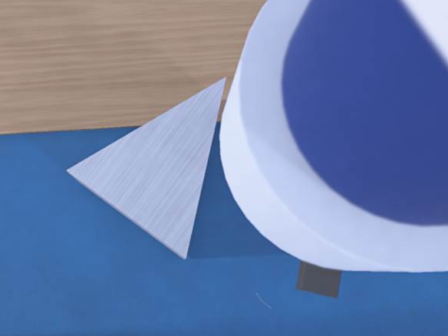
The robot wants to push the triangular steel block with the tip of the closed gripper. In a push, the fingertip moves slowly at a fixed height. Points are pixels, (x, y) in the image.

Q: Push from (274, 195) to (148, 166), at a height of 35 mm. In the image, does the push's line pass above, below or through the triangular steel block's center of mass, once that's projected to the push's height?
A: Through it

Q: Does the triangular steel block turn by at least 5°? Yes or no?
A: No
